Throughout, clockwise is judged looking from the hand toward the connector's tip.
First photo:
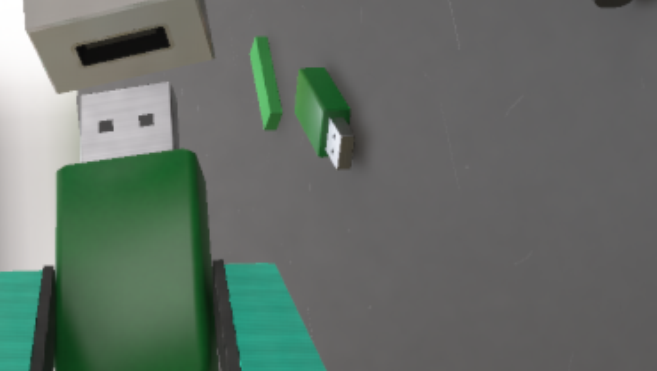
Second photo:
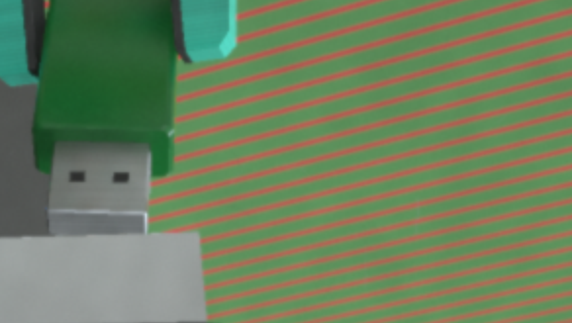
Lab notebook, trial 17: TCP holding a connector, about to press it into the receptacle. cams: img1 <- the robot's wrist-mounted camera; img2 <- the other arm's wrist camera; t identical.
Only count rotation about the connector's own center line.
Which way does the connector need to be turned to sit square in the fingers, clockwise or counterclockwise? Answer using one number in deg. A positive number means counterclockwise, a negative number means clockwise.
-11
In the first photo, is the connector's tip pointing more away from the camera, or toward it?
away
